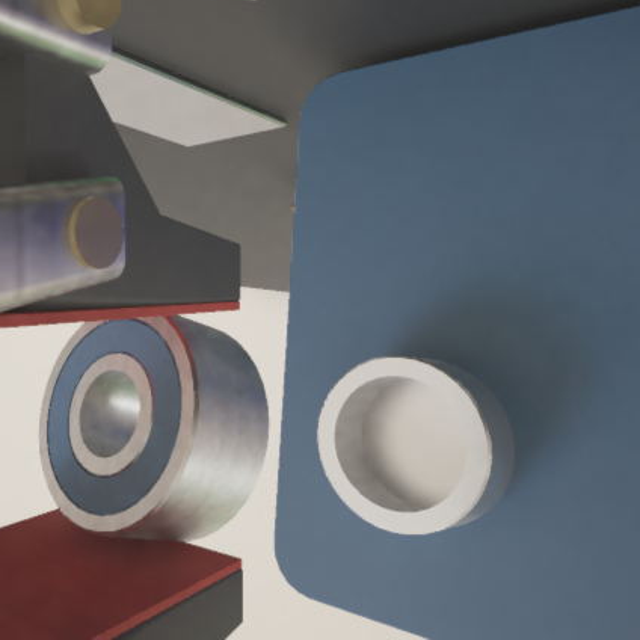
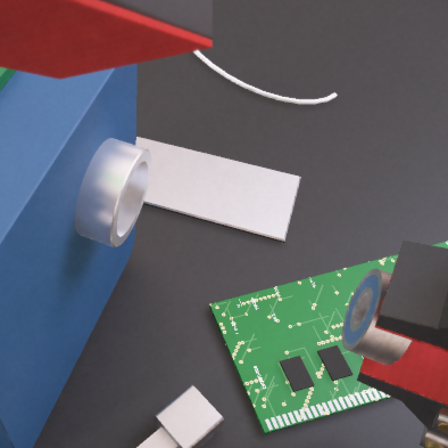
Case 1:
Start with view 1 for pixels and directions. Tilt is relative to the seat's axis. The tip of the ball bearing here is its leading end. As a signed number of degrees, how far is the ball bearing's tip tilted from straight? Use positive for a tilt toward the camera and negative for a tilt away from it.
+2.5°

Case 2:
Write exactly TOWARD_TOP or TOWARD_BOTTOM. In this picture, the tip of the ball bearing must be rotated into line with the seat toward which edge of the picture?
TOWARD_TOP

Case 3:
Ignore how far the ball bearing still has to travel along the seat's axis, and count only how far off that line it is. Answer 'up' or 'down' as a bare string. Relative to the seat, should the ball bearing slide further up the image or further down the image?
down

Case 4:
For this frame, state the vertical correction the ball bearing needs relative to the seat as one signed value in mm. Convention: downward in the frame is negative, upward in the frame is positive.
-2.8 mm

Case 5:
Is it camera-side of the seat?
Yes.

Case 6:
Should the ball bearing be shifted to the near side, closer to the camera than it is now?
No

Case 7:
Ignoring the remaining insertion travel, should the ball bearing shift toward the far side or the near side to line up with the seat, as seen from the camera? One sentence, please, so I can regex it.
It should shift toward the far side.
